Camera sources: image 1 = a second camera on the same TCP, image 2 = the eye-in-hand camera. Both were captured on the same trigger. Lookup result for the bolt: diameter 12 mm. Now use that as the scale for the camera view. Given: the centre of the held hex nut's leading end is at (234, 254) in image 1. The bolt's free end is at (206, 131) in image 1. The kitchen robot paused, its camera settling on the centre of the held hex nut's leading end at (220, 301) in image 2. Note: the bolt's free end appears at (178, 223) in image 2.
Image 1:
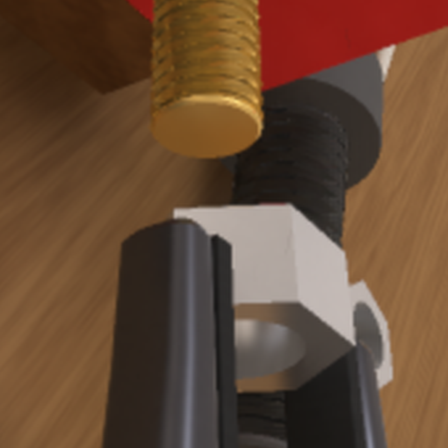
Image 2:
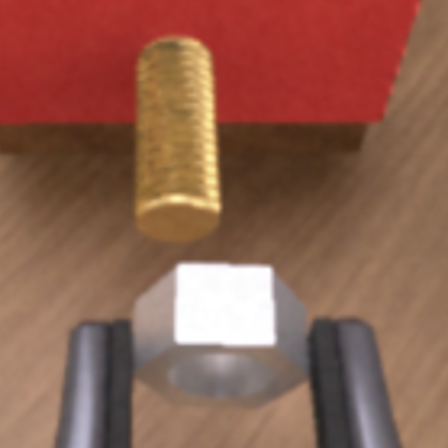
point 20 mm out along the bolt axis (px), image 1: (207, 315)
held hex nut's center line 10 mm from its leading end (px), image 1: (238, 348)
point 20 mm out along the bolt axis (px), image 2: (180, 363)
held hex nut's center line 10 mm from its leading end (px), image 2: (220, 375)
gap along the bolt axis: 11.7 mm
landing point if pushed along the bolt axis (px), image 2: (216, 223)
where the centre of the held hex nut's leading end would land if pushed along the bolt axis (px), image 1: (232, 153)
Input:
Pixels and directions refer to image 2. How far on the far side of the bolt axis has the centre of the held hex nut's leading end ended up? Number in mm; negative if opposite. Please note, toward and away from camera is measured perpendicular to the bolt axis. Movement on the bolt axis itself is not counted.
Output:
0.4
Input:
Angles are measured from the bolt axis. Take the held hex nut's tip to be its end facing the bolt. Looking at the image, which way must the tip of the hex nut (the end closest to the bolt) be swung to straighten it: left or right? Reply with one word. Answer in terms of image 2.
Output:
left
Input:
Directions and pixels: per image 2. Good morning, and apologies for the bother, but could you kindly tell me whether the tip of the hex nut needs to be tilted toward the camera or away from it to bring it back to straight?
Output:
Toward
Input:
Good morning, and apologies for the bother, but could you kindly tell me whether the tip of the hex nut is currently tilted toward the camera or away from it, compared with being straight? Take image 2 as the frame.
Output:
Away
